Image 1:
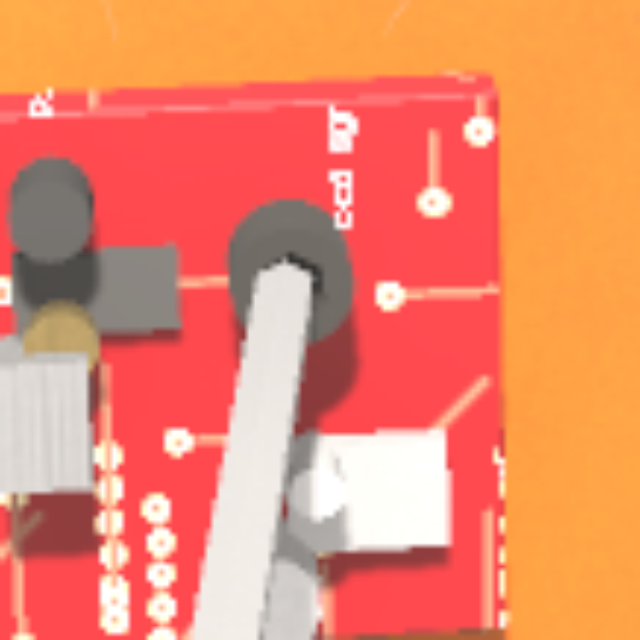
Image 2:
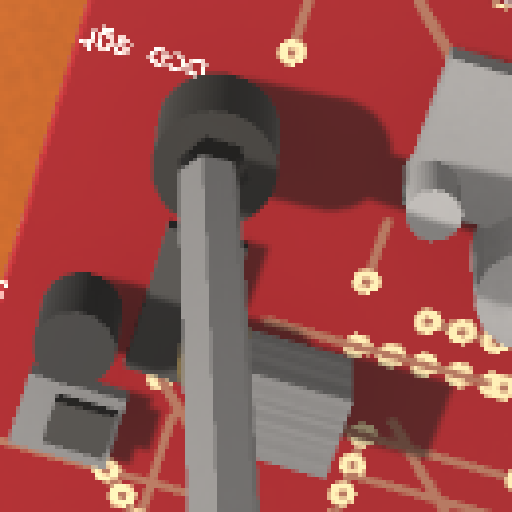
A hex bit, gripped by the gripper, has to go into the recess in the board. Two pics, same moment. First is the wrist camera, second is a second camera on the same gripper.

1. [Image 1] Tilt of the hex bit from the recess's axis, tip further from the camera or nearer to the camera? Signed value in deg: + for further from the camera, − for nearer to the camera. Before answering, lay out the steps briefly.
If it were straight, the hex bit would be seen about 20° from end-on
It's seen about 27° from end-on
Its rear end leans 27 - 20 = 7° further from the camera, so its tip points nearer to the camera
So: -7
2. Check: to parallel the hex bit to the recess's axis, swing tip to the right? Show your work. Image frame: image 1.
Tip at (285, 287)
30 mm back along its center line: (243, 538)
If it were straight, that would be at (312, 477)
The difference has a component of 78.0 px to the left
At about 18.52 px/mm, that's 78.0 / 18.52 = 4.2 mm
Its rear end leans asin(4.2 / 30) = 8° that way, so its tip points to the right
So: no
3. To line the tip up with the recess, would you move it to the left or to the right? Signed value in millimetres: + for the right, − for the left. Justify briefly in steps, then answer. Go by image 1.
Tip at (285, 287), recess at (292, 287)
Gap along the axis ≈ 0.4 mm
Pushed straight in, it lands at (284, 285)
Its miss has a component of 6.9 px to the left
Scale that way ≈ 15.82 px/mm
Offset = 6.9 / 15.82 = 0.4 mm
So: +0.4
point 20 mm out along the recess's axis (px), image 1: (310, 406)
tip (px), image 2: (208, 178)
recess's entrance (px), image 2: (214, 169)
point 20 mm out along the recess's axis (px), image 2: (195, 332)
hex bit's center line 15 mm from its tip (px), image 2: (215, 332)
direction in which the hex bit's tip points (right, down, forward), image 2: [-0.04, -0.42, 0.91]
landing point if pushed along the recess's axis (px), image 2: (209, 175)
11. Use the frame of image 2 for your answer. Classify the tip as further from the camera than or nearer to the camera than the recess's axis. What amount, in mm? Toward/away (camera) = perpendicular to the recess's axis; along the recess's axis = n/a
0.4 mm further
